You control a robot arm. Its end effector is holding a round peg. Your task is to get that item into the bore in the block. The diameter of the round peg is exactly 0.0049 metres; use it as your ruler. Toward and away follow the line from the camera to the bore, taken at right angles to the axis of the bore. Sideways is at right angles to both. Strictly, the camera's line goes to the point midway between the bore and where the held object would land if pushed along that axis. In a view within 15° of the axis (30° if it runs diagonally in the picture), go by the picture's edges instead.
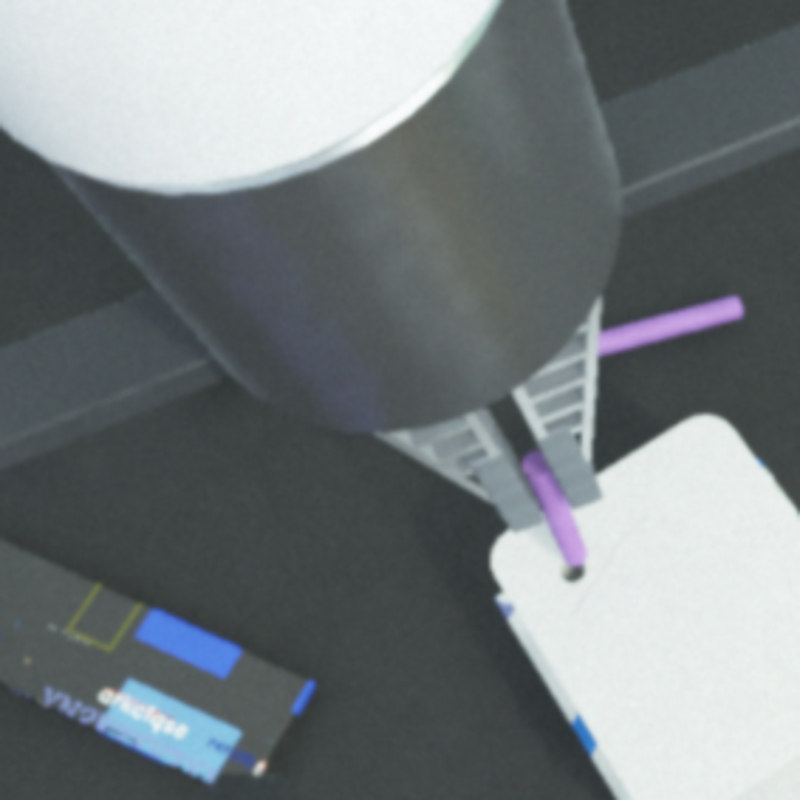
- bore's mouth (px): (572,570)
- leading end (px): (575,554)
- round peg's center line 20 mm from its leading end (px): (555,507)
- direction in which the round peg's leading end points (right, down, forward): [0.17, 0.42, 0.89]
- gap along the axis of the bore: 3 mm
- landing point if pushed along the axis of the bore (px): (578,559)
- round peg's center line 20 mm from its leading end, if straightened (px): (553,512)
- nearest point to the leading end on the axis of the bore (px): (570,565)
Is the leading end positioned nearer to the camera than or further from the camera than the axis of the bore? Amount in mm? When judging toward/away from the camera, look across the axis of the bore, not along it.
2 mm further
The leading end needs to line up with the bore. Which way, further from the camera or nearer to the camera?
nearer
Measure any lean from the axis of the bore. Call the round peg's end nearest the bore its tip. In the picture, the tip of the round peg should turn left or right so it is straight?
right
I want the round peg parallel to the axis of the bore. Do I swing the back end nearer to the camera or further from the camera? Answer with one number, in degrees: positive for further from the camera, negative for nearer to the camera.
-2.2
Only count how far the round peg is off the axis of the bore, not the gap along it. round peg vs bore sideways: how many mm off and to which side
2 mm, right
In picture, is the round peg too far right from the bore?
Yes
